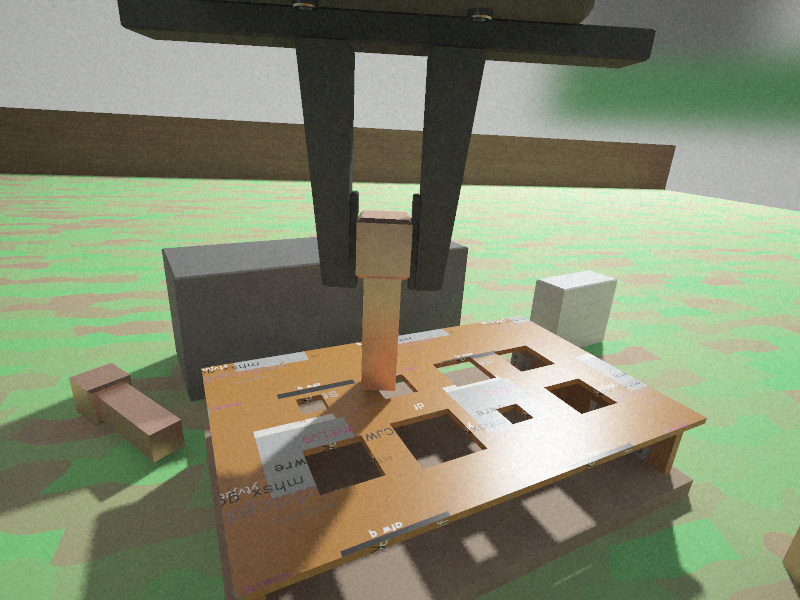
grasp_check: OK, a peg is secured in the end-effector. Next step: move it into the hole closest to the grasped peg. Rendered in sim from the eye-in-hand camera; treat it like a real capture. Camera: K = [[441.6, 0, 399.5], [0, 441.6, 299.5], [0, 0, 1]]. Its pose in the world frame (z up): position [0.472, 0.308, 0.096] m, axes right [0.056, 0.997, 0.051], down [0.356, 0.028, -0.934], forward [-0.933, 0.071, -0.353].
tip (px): (378, 381)
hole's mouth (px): (394, 386)
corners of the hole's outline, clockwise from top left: (371, 380), (402, 374), (418, 391), (385, 399)
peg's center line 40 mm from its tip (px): (383, 246)
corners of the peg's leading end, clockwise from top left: (362, 372), (394, 373), (395, 390), (361, 389)
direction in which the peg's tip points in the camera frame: [-0.05, 0.94, 0.34]
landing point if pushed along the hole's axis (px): (378, 387)
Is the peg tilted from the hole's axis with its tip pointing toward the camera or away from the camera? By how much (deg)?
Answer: 0°
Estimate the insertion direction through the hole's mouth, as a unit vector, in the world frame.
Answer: [0.00, 0.00, -1.00]
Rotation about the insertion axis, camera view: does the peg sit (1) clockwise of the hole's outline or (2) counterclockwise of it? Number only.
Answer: 1
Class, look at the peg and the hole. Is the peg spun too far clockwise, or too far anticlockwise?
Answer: clockwise
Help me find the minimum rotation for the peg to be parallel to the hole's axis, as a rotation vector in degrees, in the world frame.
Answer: [0, 0, 0]
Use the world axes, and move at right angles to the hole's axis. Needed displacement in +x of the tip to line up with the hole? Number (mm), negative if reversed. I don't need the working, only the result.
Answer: -0.7
